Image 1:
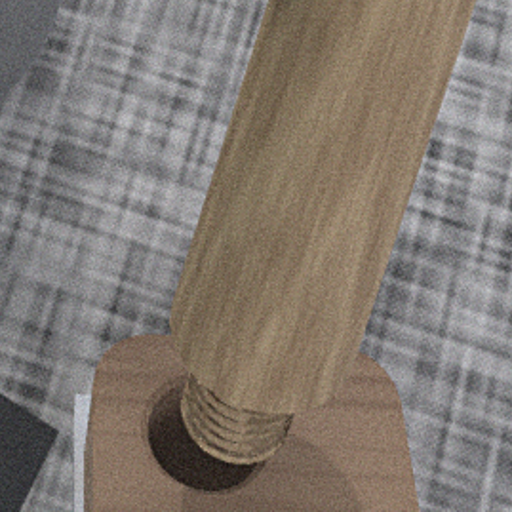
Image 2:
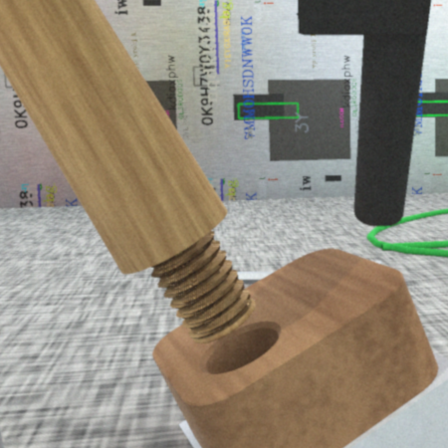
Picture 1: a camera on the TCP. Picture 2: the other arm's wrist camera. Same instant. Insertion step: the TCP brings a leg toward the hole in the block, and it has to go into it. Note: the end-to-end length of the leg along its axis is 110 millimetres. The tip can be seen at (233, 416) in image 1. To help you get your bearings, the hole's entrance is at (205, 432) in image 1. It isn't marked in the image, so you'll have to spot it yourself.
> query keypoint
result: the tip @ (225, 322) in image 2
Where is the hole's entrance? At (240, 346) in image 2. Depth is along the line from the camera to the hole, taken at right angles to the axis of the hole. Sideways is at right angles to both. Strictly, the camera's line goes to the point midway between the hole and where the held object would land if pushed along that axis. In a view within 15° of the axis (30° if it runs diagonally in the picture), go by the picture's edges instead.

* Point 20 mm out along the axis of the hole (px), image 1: (222, 364)
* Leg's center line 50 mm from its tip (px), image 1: (306, 194)
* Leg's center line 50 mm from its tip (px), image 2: (100, 118)
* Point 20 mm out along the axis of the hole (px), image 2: (201, 265)
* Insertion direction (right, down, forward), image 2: [0.37, 0.89, 0.27]
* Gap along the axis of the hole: 5 mm
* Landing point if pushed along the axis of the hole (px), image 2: (234, 342)
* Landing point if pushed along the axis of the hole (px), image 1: (228, 432)

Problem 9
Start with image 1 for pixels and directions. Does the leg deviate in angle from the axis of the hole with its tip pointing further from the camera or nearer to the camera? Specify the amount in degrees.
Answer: Nearer, 5.4 deg

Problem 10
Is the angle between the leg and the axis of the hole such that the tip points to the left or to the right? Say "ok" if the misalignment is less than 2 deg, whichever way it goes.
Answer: ok

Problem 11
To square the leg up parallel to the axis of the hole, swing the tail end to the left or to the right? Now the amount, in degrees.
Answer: Left, 1.4 deg

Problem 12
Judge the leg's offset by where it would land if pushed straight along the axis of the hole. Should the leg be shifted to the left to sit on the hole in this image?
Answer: Yes

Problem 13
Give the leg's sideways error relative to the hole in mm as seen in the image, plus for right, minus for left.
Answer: +3 mm

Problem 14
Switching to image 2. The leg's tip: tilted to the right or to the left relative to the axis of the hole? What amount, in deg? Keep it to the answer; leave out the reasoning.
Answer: Right, 5.1 deg
